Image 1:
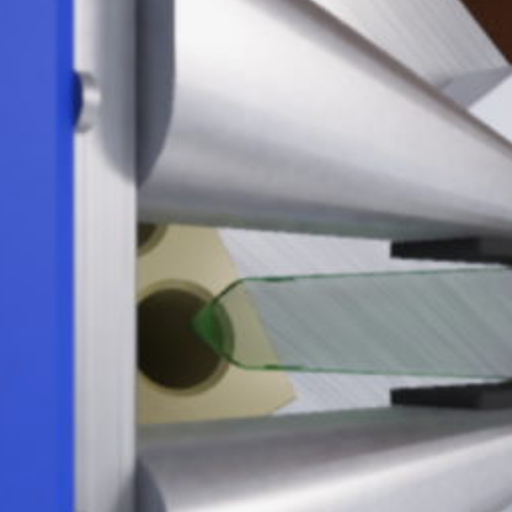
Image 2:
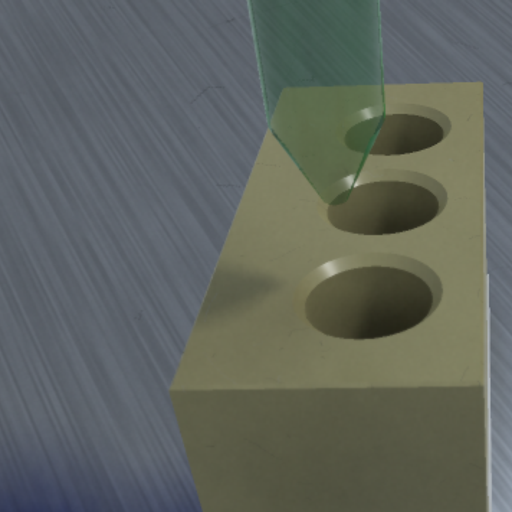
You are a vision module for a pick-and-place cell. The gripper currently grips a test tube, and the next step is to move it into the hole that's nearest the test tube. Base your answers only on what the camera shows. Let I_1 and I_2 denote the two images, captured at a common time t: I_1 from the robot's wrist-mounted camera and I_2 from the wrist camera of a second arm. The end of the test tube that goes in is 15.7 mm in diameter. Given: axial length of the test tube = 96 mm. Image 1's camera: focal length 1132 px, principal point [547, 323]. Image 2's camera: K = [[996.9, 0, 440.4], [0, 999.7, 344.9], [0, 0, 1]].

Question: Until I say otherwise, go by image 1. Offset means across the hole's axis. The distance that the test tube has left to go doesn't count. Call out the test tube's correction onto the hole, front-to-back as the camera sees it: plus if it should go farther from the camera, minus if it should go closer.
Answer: +3.5 mm
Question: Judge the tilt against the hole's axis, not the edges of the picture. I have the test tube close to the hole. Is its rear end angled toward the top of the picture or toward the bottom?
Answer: Bottom
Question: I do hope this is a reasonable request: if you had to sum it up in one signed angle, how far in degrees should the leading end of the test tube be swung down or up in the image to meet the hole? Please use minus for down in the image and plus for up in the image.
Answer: -11°
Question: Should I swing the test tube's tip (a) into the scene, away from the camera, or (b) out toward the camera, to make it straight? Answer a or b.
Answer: a
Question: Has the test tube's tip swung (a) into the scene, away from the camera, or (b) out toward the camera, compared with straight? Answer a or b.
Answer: b
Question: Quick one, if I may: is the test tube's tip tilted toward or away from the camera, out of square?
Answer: Toward
